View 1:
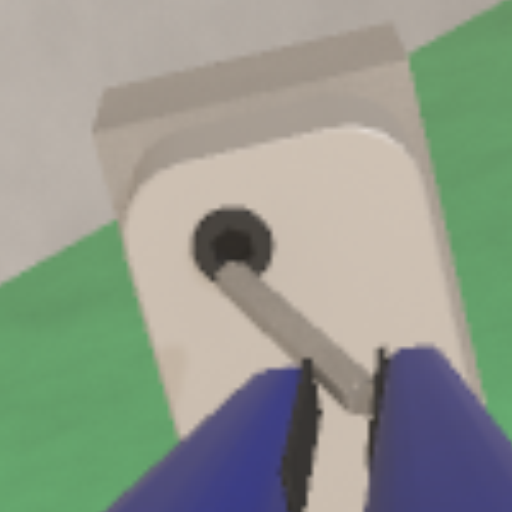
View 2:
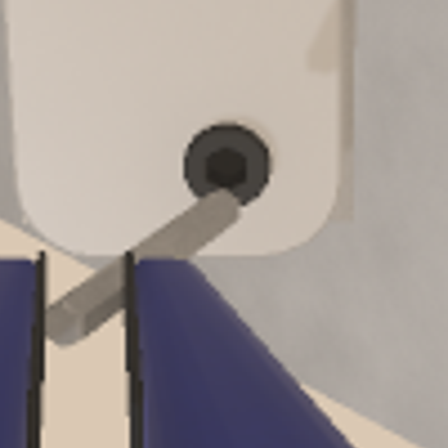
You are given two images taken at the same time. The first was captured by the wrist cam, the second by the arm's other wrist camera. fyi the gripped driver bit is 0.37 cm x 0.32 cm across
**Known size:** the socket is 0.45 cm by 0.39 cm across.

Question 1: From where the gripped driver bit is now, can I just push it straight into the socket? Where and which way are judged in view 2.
Not yet. Tilt the gripped driver bit's tail end 18° right and 3° away from the camera, pivoting on its tip. Roll it 3° counterclockwise, as seen from its tail end. Then push it straight in.
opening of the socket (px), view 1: (232, 249)
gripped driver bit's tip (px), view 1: (232, 277)
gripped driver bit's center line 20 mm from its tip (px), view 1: (301, 340)
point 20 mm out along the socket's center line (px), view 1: (232, 309)
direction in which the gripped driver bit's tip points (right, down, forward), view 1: [-0.41, -0.33, 0.85]
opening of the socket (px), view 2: (226, 169)
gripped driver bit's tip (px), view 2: (223, 207)
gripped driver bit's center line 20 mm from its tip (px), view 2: (141, 267)
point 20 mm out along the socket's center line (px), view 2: (220, 240)
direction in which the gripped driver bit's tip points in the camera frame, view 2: [0.40, -0.24, 0.88]
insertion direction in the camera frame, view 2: [0.10, -0.33, 0.94]
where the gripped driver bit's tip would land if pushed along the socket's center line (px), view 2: (226, 171)
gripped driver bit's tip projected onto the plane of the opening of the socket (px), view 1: (231, 247)
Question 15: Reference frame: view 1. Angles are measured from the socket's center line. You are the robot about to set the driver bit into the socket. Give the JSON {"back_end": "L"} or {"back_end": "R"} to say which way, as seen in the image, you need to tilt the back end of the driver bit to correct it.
{"back_end": "L"}
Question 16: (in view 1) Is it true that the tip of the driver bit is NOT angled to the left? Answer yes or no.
no
